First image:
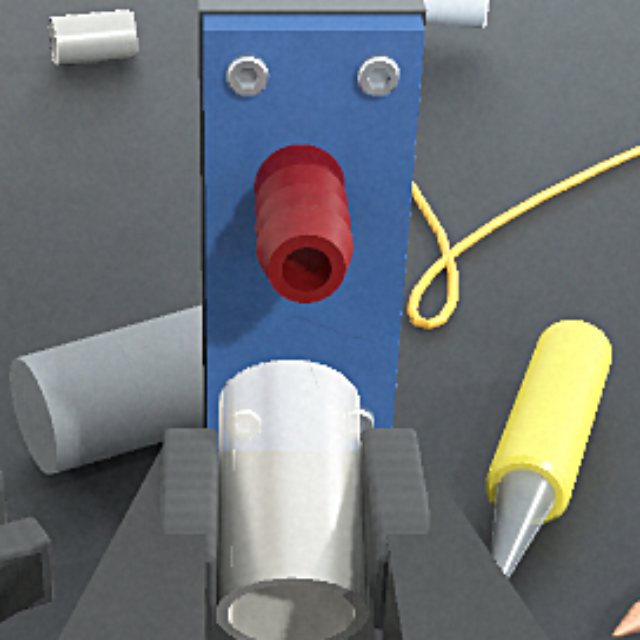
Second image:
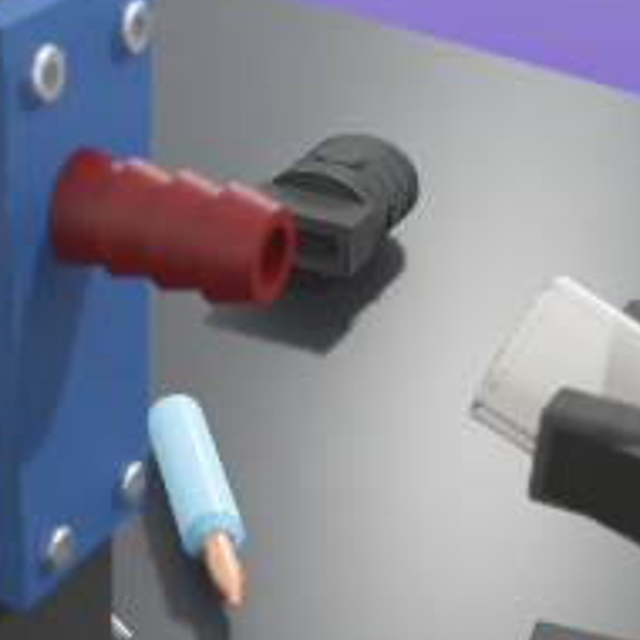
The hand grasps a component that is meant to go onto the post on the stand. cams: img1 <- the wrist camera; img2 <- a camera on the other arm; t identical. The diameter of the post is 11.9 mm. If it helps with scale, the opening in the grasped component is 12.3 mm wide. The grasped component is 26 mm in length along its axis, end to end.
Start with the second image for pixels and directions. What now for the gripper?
Swing the component's back end 18.0° toward the top of the picture and 8.6° nearer to the camera, pivoting on its leading end. Move the component 0.24 cm toward the top of the picture and 0.21 cm further from the camera. Then slide it straight on.
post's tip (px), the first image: (306, 269)
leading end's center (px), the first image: (288, 400)
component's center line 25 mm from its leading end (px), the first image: (291, 609)
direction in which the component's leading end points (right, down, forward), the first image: [0.01, -0.84, 0.54]
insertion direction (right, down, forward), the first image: [0.00, -0.61, 0.79]
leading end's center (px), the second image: (514, 345)
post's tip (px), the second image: (273, 255)
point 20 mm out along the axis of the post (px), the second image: (465, 304)
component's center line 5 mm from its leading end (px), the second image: (559, 375)
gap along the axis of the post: 2.61 cm
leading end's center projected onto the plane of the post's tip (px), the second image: (259, 278)
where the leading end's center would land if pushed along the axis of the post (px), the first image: (281, 278)
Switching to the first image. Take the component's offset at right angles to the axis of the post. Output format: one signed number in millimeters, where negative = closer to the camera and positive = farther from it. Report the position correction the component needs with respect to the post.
-1.0
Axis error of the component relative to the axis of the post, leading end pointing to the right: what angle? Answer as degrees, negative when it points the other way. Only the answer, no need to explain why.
2.5
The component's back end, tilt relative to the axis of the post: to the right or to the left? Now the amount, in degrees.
left, 2.5°
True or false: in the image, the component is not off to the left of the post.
False
